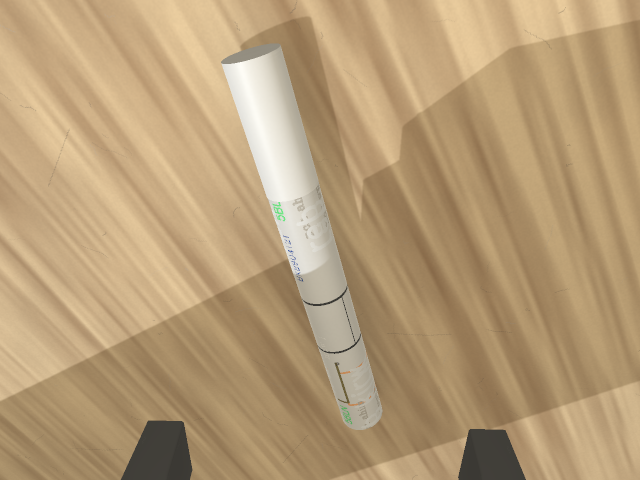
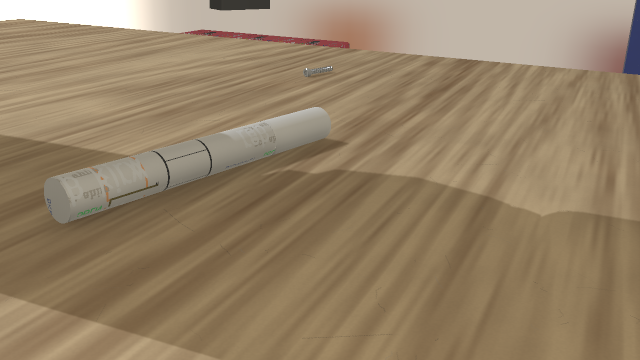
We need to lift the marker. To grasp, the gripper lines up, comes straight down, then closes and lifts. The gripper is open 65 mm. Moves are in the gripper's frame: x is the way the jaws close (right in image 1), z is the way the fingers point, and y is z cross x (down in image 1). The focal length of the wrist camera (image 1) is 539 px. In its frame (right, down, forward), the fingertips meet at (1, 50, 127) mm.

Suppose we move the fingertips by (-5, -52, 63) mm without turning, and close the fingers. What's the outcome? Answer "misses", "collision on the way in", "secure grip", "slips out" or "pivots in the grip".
secure grip

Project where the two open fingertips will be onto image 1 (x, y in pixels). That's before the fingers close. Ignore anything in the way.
(201, 140) and (428, 144)

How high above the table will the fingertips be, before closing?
7 mm
